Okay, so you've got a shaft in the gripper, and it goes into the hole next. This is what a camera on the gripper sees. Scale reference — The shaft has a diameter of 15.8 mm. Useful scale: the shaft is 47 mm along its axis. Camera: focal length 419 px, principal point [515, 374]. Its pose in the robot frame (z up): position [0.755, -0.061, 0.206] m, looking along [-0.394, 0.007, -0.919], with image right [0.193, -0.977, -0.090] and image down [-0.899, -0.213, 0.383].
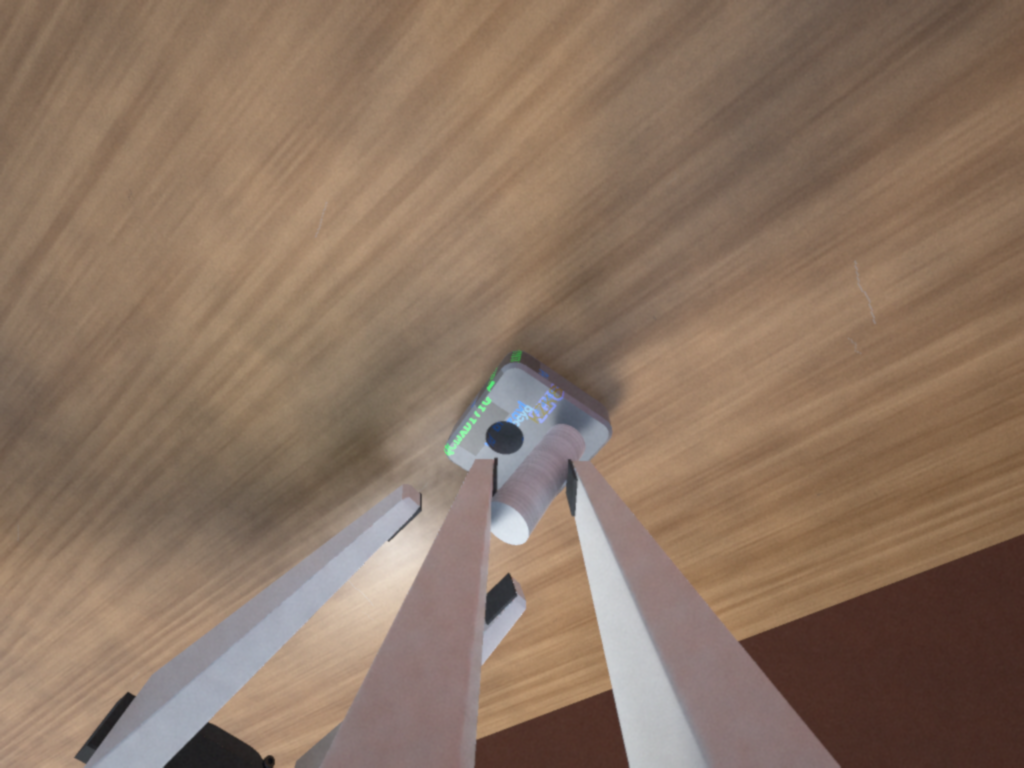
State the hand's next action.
Swing the shaft's rear end 23° to the right and 6° nearer to the camera, pivoting on its tip. Shift the shaft 24.6 mm to the left and 6.0 mm further from the camera. Then push it straight in.
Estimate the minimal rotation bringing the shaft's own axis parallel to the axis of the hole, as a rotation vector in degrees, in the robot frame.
[23, 8, 0]
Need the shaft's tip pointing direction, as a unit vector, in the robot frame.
[0.14, -0.38, -0.91]
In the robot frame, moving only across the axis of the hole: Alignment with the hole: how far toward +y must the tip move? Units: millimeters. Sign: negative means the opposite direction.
23.6
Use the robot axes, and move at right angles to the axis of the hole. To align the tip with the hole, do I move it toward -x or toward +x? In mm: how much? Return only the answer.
-x, 9.2 mm
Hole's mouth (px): [504, 438]
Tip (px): [566, 441]
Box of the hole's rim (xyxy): [485, 421, 523, 454]
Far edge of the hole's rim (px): [503, 454]
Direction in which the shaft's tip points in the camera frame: [0.48, -0.40, 0.78]
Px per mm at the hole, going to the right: 2.4
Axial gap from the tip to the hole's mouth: 7.9 mm
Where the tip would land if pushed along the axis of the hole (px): [565, 431]
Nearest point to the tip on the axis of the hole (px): [502, 448]
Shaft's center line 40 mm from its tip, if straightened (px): [568, 512]
